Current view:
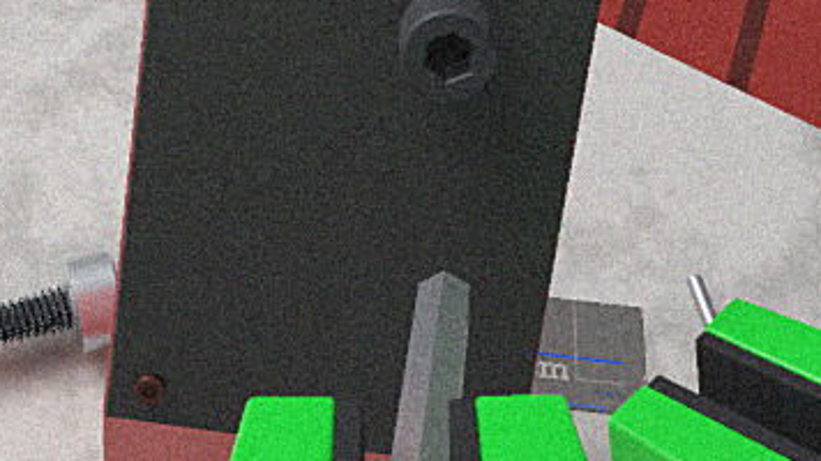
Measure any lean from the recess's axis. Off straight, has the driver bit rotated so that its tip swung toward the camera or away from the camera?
Away from the camera
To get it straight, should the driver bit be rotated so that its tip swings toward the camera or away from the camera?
Toward the camera
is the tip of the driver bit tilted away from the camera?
yes
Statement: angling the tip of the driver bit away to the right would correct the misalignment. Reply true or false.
false
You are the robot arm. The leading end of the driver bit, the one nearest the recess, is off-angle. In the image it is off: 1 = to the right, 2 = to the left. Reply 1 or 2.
1
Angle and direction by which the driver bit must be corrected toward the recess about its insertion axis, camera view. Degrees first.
10° clockwise
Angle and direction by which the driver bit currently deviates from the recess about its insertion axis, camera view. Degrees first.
10° counterclockwise
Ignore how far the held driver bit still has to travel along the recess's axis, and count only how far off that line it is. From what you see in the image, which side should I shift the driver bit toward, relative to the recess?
The right
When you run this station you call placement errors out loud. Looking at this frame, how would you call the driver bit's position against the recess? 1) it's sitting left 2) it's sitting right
1
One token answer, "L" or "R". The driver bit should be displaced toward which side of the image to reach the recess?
R
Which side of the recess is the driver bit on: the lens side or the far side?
the far side
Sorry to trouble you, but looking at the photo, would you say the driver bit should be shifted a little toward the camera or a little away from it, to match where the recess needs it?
toward
